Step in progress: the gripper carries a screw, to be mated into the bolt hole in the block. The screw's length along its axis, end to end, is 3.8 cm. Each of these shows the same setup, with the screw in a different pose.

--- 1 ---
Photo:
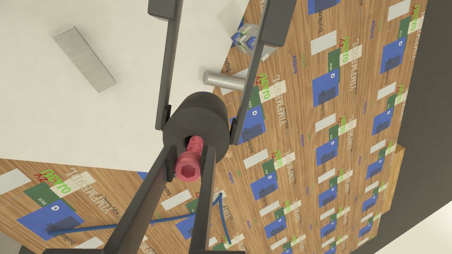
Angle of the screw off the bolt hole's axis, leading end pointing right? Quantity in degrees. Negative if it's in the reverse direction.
0
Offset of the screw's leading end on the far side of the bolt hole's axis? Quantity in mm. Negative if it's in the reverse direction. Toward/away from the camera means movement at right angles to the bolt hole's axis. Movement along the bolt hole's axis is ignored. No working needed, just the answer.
-2.7
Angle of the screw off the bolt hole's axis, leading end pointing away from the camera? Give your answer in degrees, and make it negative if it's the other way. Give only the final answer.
-3
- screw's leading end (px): (196, 141)
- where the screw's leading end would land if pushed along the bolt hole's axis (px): (196, 141)
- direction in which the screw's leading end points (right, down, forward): [0.00, -0.36, 0.93]
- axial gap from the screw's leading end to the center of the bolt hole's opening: 0.4 mm

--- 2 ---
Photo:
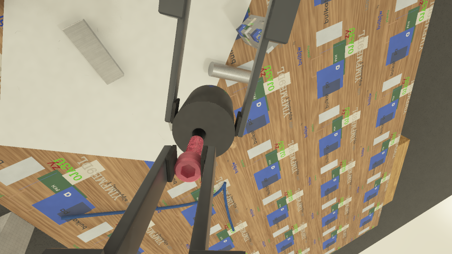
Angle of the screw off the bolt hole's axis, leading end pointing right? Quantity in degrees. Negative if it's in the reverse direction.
0
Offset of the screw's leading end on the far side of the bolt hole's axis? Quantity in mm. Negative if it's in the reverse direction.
-0.1
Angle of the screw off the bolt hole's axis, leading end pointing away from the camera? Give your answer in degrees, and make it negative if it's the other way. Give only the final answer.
0
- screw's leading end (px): (196, 141)
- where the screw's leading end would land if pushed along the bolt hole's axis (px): (198, 135)
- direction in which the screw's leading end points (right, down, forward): [0.00, -0.37, 0.93]
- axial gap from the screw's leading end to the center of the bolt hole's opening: 11.7 mm

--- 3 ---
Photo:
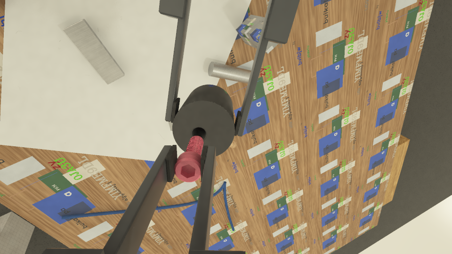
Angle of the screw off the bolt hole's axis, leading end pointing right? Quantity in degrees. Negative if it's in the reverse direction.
0
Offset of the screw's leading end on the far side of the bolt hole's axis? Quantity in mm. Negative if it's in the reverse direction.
0.0
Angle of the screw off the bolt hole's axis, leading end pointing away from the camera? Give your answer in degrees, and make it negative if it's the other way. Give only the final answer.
0
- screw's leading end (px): (196, 141)
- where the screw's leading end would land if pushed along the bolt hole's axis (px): (198, 134)
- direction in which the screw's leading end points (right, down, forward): [0.00, -0.36, 0.93]
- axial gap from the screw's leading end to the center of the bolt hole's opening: 13.2 mm

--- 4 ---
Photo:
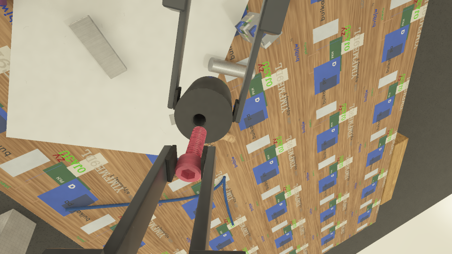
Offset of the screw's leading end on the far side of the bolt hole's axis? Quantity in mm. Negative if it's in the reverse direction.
-3.0
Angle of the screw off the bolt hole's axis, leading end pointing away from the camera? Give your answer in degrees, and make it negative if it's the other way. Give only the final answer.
-17
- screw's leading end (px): (199, 131)
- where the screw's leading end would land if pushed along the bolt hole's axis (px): (203, 118)
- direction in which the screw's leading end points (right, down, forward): [0.07, -0.61, 0.79]
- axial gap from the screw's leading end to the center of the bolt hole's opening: 28.3 mm

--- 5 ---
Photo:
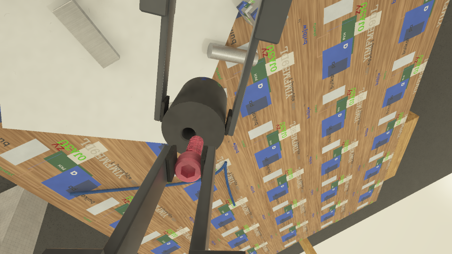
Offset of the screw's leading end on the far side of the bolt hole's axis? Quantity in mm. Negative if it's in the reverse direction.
-3.4
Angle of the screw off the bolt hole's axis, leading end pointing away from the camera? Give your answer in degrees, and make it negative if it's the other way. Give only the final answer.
7
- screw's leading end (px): (196, 141)
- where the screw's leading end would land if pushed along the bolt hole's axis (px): (198, 133)
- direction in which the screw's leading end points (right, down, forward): [0.00, -0.36, 0.93]
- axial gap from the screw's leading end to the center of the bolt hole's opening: 11.2 mm

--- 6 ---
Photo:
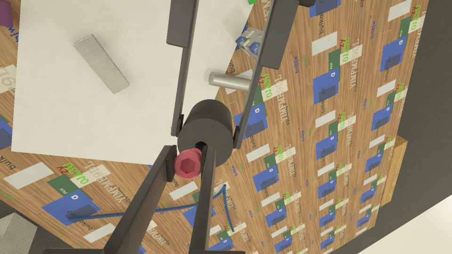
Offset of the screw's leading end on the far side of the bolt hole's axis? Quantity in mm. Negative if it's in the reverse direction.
-8.7
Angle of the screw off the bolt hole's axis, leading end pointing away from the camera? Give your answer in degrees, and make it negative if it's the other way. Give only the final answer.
19
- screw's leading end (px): (194, 154)
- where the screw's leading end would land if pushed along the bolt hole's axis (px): (199, 137)
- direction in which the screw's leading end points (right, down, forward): [-0.04, -0.04, 1.00]
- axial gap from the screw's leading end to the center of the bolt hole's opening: 29.4 mm

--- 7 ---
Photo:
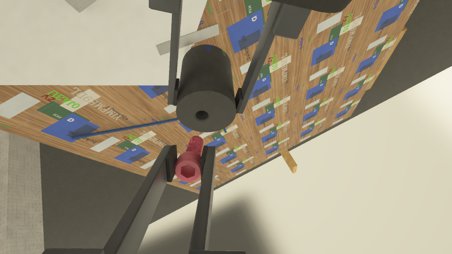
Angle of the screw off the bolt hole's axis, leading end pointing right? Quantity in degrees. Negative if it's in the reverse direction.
6
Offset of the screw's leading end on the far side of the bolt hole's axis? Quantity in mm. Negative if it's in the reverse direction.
-3.8
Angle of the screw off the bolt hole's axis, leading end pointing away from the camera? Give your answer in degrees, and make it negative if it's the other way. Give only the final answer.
28
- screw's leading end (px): (196, 141)
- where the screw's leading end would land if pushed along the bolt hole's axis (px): (197, 112)
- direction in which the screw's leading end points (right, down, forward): [0.00, -0.36, 0.93]
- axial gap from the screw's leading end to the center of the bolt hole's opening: 28.2 mm

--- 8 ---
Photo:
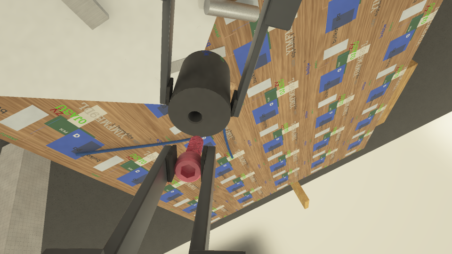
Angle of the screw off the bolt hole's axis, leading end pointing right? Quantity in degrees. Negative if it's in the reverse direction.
4
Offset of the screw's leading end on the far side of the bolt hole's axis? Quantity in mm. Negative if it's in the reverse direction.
3.5
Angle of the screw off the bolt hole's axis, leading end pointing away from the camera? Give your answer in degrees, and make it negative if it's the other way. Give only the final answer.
20
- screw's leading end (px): (196, 141)
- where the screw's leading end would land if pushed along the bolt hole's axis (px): (199, 121)
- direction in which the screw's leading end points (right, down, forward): [0.00, -0.36, 0.93]
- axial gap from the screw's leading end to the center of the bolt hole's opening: 21.7 mm
